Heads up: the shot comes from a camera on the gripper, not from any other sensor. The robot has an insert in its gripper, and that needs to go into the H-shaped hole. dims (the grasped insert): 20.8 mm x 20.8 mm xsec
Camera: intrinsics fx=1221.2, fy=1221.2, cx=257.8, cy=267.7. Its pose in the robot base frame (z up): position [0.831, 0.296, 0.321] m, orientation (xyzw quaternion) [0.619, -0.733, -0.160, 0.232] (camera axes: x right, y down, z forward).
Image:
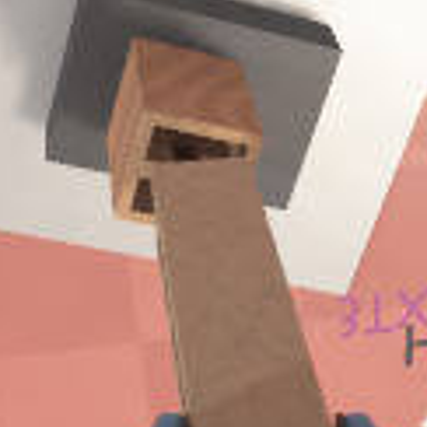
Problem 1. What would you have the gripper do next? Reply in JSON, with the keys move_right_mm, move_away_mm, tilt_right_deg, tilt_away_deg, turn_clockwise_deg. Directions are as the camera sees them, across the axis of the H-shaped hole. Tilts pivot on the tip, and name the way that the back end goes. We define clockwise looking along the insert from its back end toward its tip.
{"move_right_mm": -1.7, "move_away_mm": 3.7, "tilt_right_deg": 0, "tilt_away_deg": 0, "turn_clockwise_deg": 18}
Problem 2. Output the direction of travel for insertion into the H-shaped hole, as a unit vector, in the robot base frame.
[0.00, 0.00, -1.00]
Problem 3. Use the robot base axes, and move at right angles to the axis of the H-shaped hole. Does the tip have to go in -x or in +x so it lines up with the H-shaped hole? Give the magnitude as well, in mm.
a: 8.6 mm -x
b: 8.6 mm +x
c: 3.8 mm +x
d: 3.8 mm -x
d
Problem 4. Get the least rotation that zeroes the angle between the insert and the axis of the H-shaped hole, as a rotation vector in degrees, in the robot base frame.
[0, 0, 0]
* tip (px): (201, 203)
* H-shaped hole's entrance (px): (188, 178)
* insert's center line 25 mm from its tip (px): (214, 262)
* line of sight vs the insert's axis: 29°
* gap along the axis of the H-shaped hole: 19.5 mm
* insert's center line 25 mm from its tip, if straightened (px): (214, 263)
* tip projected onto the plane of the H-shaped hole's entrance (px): (192, 163)
